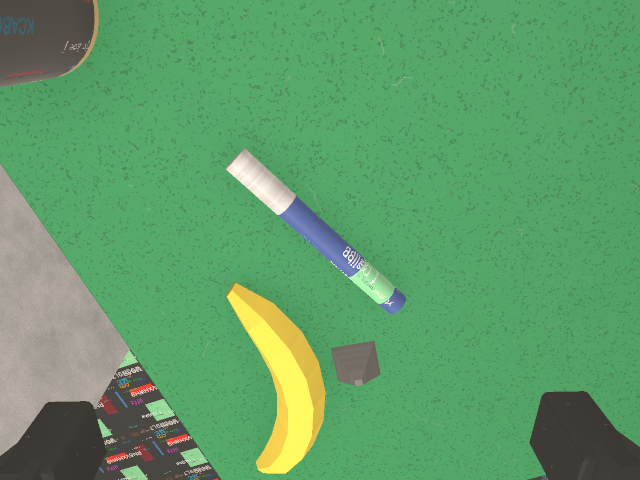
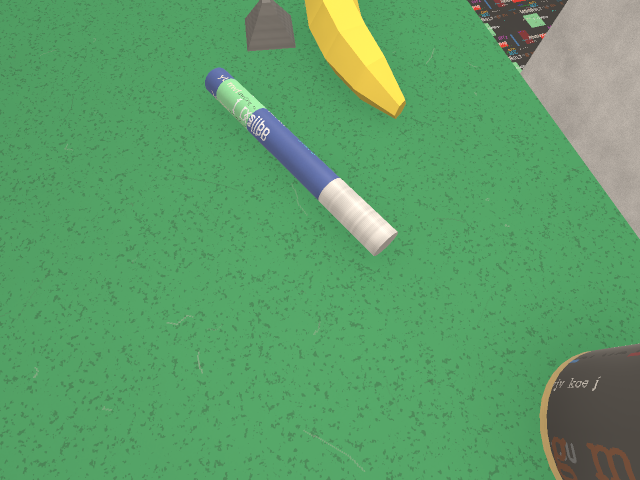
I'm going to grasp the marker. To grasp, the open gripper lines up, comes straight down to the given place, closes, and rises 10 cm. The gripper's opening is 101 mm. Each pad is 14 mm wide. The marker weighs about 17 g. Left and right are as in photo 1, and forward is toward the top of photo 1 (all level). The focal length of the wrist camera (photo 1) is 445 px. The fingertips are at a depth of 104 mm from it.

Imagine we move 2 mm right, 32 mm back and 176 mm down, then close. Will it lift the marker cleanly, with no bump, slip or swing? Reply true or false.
true
